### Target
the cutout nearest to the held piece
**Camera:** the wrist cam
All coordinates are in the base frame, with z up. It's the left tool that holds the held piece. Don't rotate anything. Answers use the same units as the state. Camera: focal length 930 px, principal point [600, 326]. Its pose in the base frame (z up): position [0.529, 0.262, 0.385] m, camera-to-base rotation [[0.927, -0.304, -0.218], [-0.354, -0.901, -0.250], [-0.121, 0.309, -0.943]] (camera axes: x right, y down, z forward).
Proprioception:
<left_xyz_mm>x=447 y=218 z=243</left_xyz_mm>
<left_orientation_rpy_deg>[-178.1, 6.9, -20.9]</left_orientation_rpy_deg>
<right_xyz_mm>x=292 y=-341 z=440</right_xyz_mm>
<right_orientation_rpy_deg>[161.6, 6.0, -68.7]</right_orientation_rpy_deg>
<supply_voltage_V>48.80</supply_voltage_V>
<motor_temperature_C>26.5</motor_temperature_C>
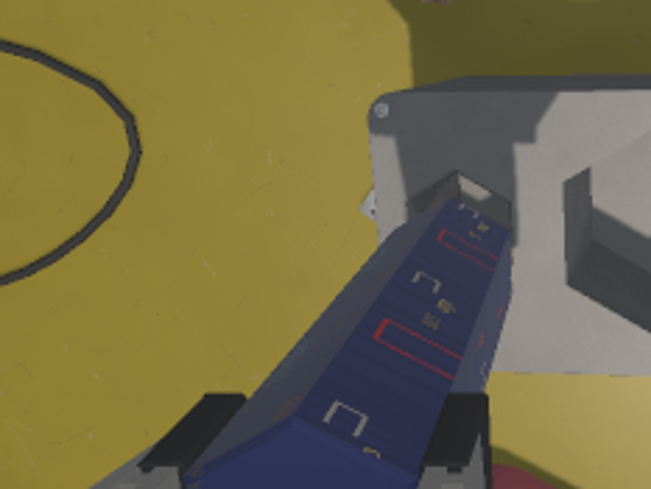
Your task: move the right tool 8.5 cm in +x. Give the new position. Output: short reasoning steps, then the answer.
Now at x=292 y=-341 z=440
Move by x=85 y=0 z=0
x: 292 + 85 = 377
y: -341 + 0 = -341
z: 440 + 0 = 440
=> x=377 y=-341 z=440

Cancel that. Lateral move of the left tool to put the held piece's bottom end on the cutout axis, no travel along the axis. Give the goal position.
x=441 y=222 z=243
